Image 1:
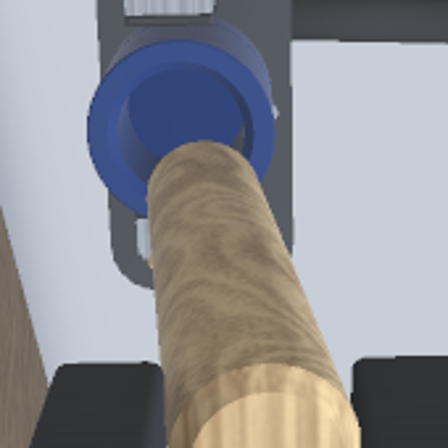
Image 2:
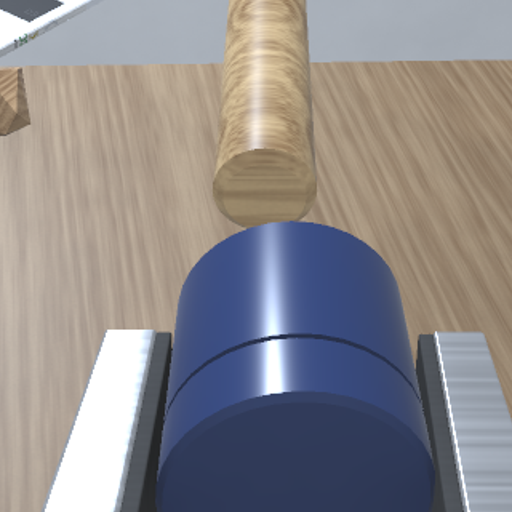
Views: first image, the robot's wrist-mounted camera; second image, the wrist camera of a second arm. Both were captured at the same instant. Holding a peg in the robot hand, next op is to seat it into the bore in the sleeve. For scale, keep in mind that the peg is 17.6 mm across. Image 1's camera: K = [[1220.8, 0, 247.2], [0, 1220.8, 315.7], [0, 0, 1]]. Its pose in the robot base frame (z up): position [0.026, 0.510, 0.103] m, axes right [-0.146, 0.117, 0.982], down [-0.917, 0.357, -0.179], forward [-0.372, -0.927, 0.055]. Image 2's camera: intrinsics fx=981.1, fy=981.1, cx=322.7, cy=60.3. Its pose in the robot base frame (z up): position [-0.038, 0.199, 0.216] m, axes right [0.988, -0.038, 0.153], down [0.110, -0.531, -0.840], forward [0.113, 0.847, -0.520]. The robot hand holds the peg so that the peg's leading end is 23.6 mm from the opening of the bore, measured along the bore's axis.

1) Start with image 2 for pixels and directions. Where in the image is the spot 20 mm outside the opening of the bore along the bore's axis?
x=287, y=232
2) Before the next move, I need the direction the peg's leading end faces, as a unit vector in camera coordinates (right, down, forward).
[0.04, 0.52, -0.86]
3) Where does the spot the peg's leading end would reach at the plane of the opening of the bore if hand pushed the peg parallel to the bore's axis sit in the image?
x=265, y=288
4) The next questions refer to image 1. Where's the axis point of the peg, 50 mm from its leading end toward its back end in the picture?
x=230, y=307
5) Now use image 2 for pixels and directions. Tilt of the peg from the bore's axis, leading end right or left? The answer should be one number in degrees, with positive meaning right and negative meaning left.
-1
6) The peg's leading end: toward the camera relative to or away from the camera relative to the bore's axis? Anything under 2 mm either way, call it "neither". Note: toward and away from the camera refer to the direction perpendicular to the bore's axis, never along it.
toward
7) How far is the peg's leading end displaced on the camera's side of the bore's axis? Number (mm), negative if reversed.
4.6
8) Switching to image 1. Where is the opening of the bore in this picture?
x=180, y=135
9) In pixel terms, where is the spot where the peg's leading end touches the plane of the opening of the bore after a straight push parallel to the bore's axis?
x=207, y=155
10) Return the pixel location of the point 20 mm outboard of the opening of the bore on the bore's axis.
x=174, y=165
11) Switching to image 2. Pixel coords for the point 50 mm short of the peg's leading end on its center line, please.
x=266, y=46
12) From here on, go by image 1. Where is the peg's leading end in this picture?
x=202, y=193
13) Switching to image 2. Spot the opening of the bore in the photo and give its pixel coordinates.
x=290, y=312
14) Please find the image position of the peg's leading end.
x=264, y=197
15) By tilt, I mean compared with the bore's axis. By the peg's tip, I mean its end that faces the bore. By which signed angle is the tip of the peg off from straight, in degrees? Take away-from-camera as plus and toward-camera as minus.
+6°
